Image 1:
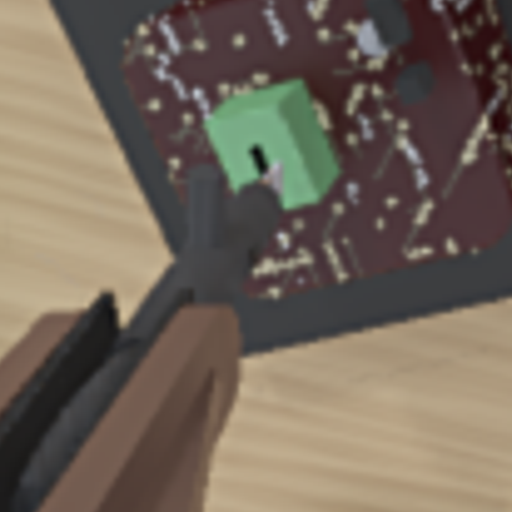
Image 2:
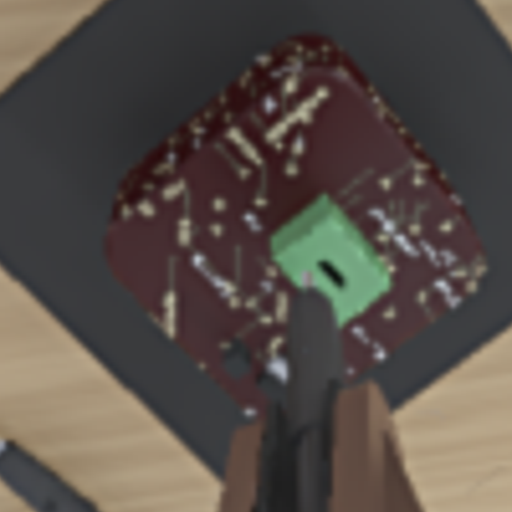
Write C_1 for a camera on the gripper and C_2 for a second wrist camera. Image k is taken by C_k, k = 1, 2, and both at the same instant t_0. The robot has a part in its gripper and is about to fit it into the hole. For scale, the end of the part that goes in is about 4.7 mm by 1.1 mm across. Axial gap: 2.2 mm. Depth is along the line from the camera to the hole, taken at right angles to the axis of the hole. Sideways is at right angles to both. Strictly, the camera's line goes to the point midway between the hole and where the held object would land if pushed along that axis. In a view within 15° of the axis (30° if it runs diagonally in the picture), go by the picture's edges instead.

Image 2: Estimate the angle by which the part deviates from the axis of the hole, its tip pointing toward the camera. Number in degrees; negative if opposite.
+1

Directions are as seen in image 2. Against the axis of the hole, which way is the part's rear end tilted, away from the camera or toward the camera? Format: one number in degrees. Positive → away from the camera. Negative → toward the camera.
+1
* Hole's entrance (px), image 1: (261,163)

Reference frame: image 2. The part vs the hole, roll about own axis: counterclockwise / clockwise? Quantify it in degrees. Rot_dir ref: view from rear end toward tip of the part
Hard to tell from this view: somewhere between 35° clockwise and 0°. I'd look again from closer, or from another side.
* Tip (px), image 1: (279,176)

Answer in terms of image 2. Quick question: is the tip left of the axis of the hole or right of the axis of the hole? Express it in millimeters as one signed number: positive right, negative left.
-3.1

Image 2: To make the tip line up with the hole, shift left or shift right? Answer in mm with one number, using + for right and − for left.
+3.1
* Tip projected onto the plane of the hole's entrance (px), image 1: (286,168)
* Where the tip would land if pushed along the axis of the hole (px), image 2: (310,278)
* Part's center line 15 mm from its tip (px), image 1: (238,232)
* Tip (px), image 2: (311,284)
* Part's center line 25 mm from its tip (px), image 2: (315,371)
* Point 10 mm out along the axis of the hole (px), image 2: (338,302)
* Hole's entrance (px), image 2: (333,274)
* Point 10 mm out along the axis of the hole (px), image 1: (229,198)
